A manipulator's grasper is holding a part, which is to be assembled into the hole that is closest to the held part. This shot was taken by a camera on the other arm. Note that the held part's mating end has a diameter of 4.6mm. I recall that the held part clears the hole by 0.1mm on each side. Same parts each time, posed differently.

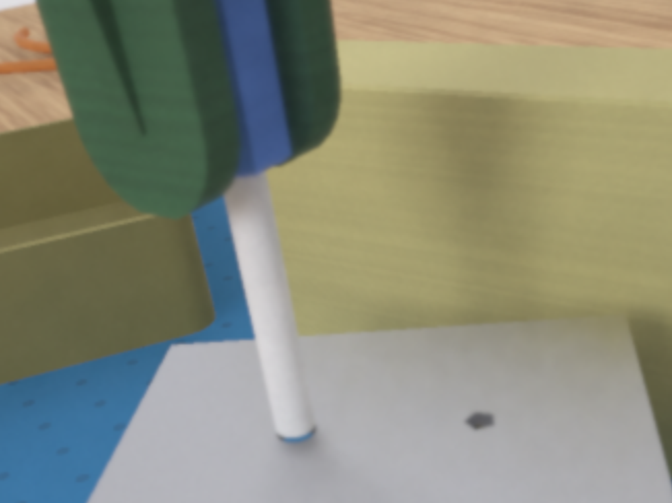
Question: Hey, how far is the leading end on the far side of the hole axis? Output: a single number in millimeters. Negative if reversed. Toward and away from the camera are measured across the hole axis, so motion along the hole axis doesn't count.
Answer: 0
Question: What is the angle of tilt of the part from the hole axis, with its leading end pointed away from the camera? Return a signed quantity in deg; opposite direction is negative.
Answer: 0
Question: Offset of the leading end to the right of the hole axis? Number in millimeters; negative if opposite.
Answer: 0
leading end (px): [295, 425]

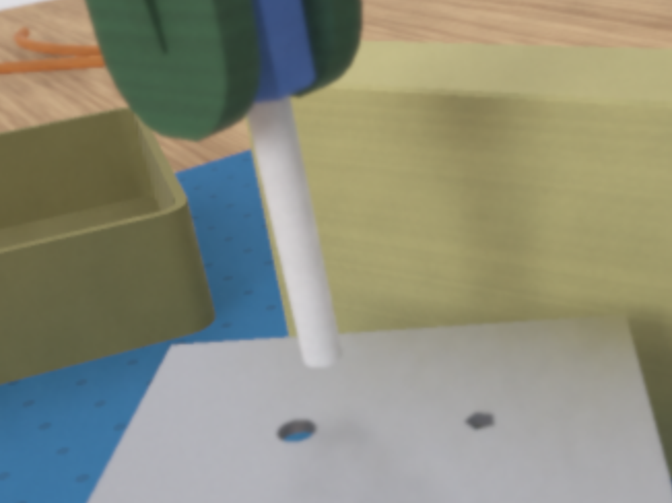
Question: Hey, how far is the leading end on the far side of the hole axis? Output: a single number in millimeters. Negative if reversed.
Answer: 5
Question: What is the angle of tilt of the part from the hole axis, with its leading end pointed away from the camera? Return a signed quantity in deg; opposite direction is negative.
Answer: 2
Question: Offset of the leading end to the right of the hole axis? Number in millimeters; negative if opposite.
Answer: 5
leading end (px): [323, 356]
